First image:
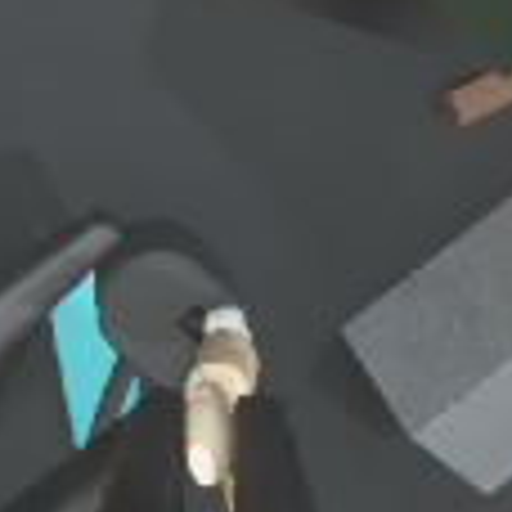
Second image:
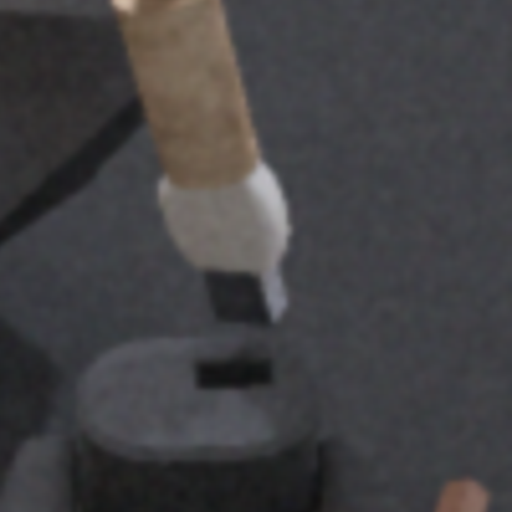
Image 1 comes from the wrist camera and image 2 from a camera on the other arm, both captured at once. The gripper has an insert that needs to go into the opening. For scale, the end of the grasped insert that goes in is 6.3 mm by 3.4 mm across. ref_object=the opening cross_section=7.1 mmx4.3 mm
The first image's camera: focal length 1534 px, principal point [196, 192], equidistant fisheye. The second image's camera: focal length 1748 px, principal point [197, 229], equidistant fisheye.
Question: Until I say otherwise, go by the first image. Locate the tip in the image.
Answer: [235, 330]
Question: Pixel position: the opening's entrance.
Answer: [202, 330]
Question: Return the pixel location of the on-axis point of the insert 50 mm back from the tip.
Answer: [209, 434]
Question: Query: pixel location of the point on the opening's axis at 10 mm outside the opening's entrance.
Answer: [207, 358]
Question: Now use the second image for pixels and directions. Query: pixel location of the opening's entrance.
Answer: [233, 371]
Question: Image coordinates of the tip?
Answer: [251, 313]
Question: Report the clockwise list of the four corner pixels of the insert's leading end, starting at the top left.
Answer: [230, 299], [287, 305], [274, 327], [216, 321]
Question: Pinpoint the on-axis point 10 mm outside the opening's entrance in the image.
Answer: [235, 288]
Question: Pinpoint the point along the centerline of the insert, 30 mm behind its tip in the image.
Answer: [179, 48]
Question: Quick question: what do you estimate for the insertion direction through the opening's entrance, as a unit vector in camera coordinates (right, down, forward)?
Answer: [0.00, 0.82, 0.57]
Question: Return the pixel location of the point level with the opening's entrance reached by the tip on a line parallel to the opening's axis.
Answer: [251, 343]
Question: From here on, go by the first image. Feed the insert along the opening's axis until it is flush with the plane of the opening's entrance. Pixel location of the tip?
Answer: [233, 319]
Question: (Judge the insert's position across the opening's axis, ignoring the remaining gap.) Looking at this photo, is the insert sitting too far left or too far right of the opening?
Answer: It's sitting too far right.
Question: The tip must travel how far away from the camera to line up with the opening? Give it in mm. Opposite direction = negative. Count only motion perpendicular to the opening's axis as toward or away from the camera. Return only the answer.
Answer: 1
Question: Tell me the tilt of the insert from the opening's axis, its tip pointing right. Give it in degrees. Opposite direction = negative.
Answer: 6.6
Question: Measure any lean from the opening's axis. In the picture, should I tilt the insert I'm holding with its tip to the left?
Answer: Yes
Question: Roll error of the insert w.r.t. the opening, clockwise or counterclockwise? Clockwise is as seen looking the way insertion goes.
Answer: Clockwise
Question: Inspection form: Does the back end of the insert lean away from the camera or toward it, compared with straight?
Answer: The back end leans 11.5° toward the camera.
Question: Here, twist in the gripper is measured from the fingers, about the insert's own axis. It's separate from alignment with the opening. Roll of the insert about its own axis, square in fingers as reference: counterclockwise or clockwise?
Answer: Counterclockwise
